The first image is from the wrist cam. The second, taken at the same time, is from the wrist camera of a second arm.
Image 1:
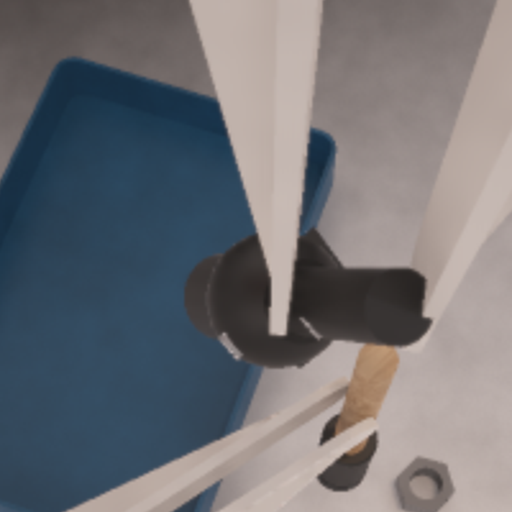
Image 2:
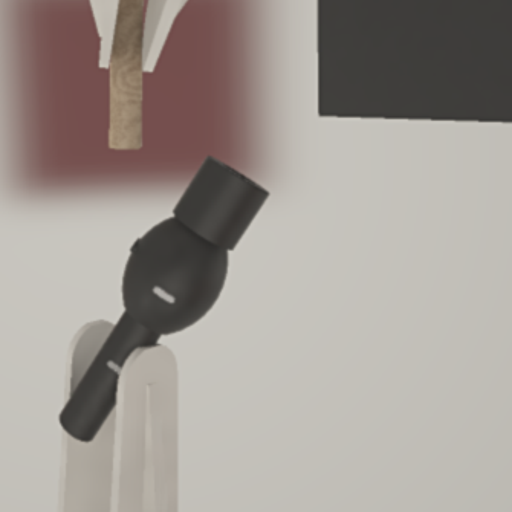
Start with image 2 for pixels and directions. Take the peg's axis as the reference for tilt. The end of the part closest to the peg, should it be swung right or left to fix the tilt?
It should be swung left.

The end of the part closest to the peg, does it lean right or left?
It leans right.

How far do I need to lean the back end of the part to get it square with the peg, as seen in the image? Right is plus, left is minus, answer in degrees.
30.4°

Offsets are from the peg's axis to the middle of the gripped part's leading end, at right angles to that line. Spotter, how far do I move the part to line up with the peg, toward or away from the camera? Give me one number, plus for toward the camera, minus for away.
-15.0 mm

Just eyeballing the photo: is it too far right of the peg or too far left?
It's too far right.

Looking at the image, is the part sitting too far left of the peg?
No

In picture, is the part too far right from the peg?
Yes
